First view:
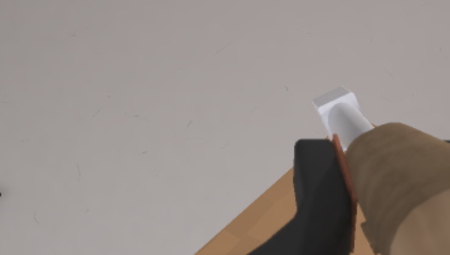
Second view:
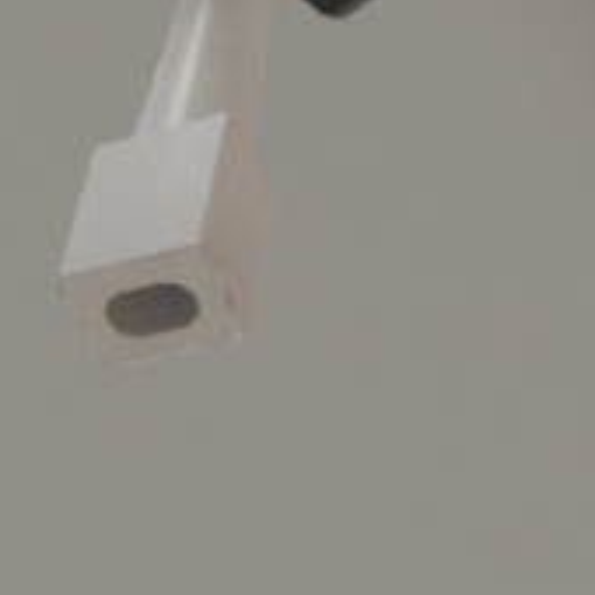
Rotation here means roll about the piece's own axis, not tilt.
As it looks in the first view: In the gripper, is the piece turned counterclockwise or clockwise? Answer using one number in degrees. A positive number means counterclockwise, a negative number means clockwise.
26
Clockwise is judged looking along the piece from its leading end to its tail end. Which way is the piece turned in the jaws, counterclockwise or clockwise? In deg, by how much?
clockwise, 26 degrees
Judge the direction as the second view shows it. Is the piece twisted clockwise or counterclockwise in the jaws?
clockwise
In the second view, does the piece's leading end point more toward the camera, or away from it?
toward
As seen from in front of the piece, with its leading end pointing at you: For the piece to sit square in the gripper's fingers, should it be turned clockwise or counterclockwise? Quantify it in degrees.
counterclockwise, 26 degrees
